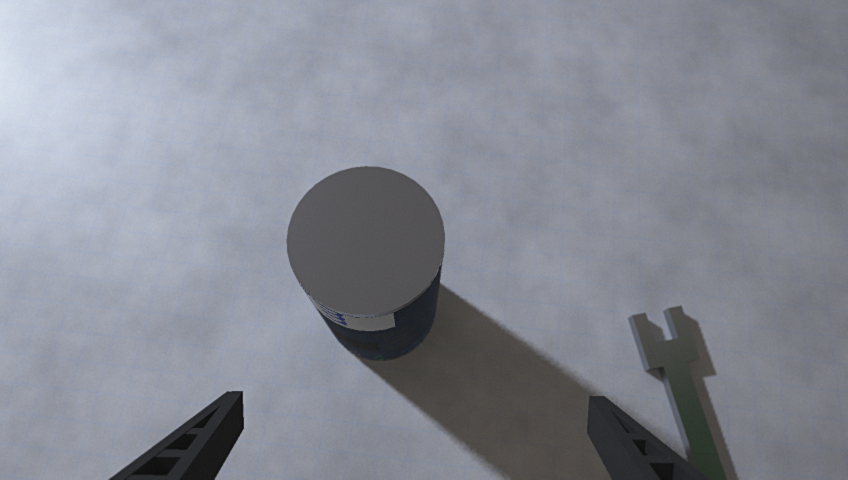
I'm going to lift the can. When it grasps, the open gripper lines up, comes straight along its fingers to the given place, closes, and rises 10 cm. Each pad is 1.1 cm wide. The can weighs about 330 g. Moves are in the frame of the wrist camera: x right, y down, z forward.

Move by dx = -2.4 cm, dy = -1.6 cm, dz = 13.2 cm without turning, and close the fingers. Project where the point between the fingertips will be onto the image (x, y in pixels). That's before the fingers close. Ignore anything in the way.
[369, 301]

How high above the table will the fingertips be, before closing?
7.2 cm

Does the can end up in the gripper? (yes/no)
yes

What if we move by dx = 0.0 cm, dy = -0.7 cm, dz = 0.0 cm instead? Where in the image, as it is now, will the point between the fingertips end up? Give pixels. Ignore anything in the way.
[415, 385]

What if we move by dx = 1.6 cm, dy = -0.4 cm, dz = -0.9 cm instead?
[478, 404]

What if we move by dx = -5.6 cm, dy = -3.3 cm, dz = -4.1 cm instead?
[133, 302]

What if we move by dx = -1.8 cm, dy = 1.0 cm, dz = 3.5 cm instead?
[361, 411]

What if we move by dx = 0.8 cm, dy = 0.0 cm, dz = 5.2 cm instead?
[440, 370]

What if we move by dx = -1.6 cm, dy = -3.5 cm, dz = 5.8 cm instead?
[375, 268]

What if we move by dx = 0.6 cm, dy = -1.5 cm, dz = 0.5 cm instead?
[439, 352]

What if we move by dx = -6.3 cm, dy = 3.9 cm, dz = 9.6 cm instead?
[272, 438]
